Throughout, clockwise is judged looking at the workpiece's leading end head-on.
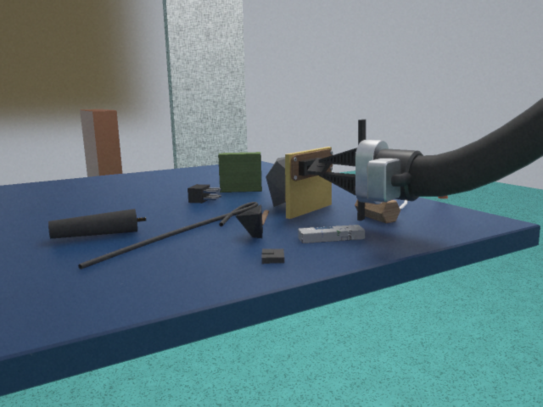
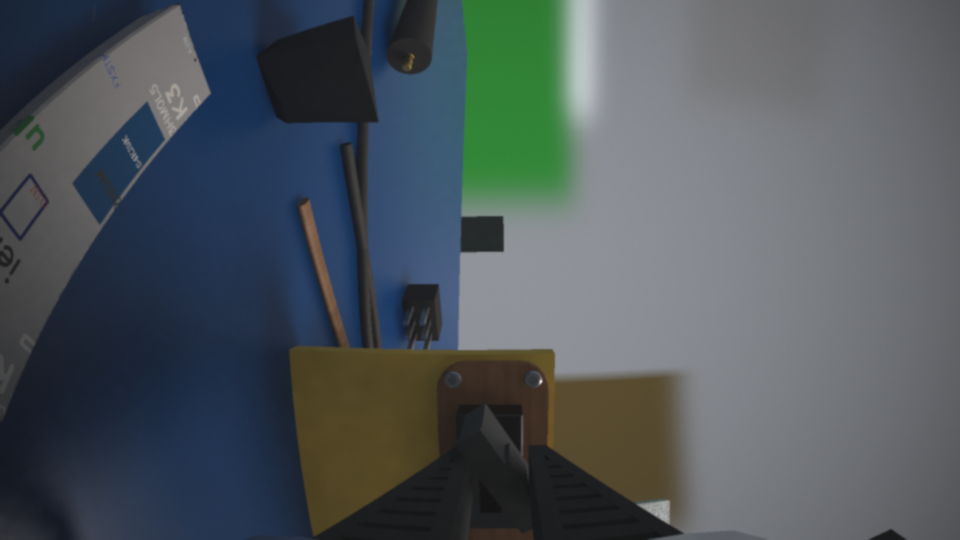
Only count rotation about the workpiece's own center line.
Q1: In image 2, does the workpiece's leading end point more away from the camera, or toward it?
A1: away

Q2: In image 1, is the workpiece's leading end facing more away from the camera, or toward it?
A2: away

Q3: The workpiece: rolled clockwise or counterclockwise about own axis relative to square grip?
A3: clockwise

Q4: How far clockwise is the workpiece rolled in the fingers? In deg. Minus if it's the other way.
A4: 31
